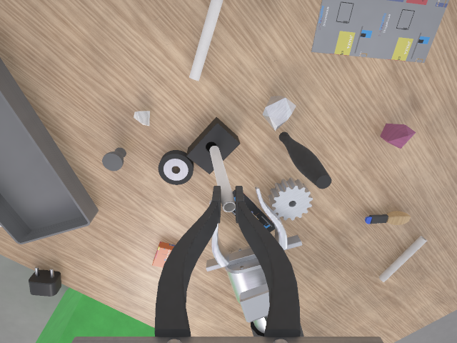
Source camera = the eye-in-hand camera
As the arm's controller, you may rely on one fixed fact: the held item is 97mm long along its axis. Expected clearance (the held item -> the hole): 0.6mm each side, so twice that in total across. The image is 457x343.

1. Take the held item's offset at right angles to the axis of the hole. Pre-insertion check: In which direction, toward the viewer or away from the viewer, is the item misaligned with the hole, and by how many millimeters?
Away from the viewer, 3.2 mm
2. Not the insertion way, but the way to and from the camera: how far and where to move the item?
3.2 mm closer to the camera
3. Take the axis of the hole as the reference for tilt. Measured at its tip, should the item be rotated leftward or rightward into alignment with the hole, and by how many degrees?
Rightward, 5°
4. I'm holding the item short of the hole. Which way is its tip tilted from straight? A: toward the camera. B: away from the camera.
A
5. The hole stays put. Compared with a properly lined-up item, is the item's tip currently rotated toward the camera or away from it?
The tip is rotated 5° toward the camera.
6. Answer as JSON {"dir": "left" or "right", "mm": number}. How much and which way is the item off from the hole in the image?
{"dir": "right", "mm": 3.1}
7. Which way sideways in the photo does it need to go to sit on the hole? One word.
left
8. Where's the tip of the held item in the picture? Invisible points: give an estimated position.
(214, 150)
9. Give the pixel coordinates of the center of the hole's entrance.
(211, 147)
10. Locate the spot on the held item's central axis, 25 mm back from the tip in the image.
(217, 161)
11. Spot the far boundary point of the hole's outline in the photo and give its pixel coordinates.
(211, 152)
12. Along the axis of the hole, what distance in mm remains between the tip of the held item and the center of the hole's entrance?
Unclear at this size: about 0 to 9 mm. A closer look would settle it.
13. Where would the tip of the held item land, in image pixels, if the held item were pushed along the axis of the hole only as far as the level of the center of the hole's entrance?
(214, 149)
